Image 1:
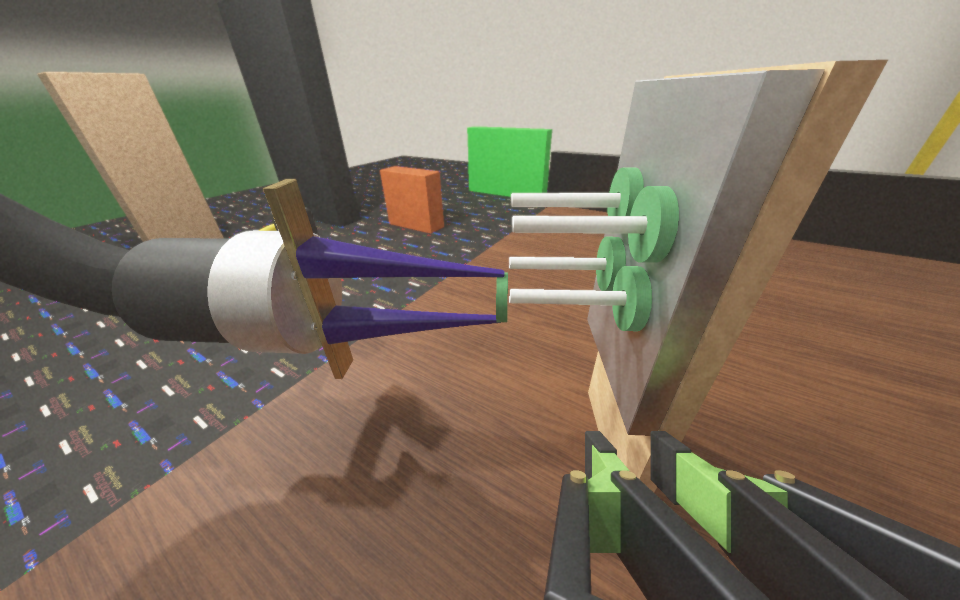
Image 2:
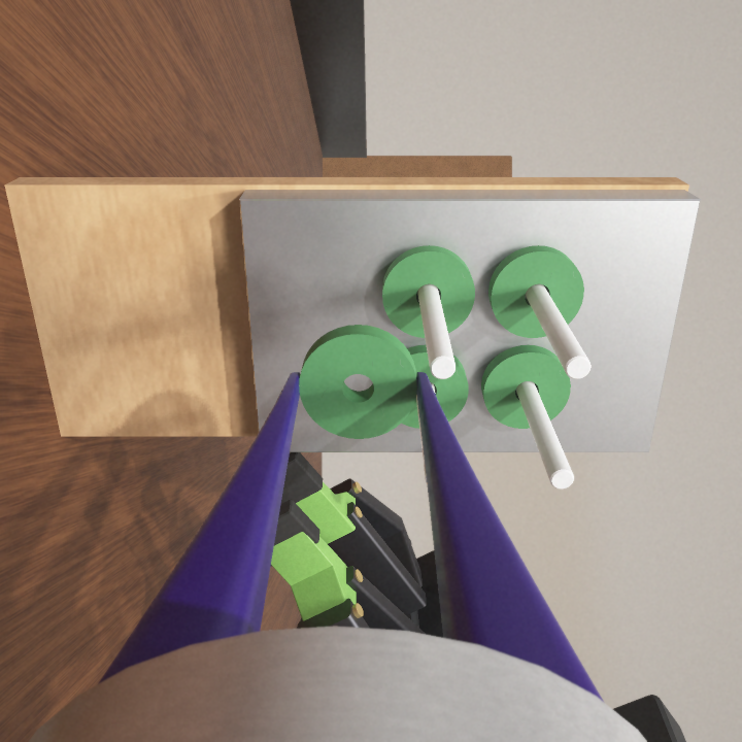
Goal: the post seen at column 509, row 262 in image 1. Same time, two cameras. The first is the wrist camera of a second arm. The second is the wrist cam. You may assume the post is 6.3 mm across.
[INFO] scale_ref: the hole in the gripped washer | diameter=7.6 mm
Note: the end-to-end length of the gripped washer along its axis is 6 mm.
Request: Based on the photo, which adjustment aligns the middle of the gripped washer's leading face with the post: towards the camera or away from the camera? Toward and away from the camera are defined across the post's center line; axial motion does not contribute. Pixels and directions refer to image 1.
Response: towards
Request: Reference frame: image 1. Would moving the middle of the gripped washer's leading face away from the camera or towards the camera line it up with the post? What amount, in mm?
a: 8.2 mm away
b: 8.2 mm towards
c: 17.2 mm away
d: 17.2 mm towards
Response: b
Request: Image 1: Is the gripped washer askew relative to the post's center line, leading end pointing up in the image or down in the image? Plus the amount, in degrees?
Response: 0°
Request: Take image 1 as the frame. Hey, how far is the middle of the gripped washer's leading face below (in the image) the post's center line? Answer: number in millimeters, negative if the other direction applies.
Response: 18.9
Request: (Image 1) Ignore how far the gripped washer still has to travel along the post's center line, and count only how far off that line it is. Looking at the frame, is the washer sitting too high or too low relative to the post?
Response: Too low
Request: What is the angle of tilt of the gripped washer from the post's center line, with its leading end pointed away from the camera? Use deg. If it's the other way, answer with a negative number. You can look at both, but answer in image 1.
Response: -1
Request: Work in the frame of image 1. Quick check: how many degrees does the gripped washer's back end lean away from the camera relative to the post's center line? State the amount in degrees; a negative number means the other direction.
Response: 1
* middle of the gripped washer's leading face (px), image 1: (507, 297)
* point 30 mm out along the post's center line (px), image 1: (453, 262)
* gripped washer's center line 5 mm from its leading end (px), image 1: (498, 297)
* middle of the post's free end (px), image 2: (442, 368)
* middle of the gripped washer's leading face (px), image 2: (358, 377)
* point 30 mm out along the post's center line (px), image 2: (455, 433)
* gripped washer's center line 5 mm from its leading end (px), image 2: (358, 386)
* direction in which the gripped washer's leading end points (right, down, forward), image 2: [0.01, -0.44, 0.90]
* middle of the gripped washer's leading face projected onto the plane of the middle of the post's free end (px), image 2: (358, 376)
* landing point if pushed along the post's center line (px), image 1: (508, 297)
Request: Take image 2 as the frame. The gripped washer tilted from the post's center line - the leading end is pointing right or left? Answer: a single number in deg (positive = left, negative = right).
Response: -1
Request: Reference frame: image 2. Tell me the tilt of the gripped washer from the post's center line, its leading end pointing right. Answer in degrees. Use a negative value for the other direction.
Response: 1
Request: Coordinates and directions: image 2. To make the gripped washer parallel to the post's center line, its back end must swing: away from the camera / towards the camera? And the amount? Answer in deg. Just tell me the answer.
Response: 1° away
